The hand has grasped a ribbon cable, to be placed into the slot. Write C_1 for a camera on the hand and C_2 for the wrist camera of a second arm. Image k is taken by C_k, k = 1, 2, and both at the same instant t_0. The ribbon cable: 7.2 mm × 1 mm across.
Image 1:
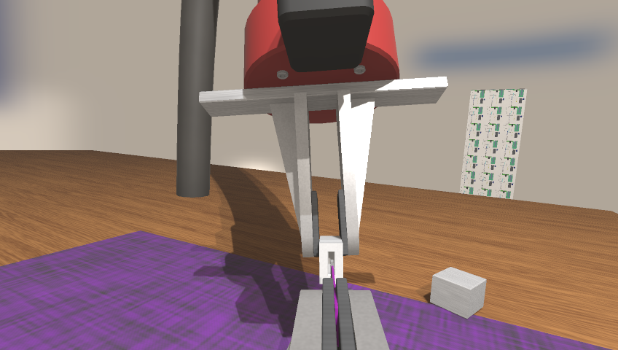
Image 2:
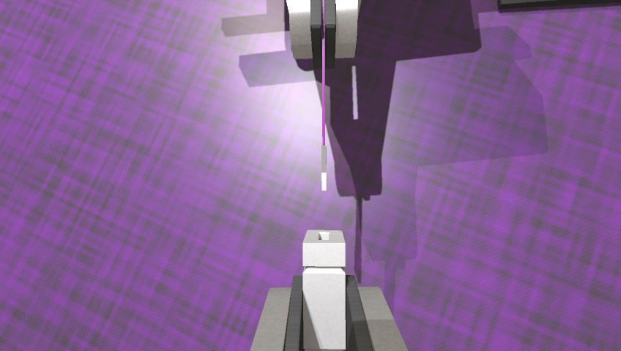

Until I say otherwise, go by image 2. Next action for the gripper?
It's lined up and straight, so push it straight in.
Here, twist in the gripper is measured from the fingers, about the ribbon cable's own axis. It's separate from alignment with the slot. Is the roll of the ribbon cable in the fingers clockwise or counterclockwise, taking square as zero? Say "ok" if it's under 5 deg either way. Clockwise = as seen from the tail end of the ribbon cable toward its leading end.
ok
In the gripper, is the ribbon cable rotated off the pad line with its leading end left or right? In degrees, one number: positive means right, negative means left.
0.0
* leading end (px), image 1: (331, 270)
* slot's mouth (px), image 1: (331, 263)
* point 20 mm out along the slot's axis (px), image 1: (332, 276)
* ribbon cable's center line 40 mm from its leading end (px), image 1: (335, 312)
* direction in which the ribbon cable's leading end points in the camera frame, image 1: [0.04, 0.07, 1.00]
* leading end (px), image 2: (324, 189)
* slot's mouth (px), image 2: (324, 235)
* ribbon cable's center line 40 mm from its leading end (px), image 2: (323, 18)
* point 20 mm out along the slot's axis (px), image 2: (323, 150)
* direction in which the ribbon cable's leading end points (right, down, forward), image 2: [0.00, 1.00, 0.01]
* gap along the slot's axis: 10.9 mm
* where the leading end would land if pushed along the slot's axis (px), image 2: (324, 235)
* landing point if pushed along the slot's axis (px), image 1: (331, 263)
